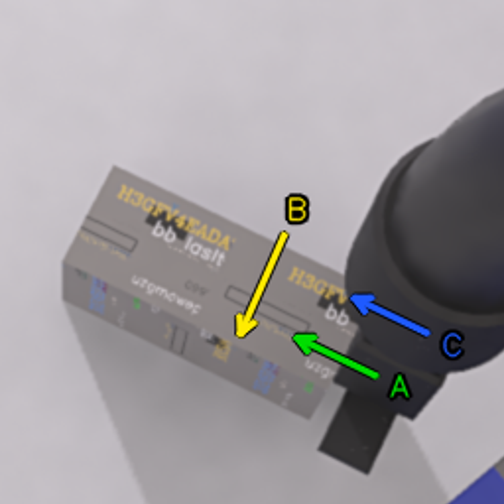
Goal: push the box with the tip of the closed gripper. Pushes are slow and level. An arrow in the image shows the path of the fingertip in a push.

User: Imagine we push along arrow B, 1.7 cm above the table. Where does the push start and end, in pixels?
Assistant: From (284, 234) to (240, 333)

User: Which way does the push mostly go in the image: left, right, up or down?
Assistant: down

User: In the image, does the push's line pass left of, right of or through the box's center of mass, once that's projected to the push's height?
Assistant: Right of it

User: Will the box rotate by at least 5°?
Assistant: Yes.
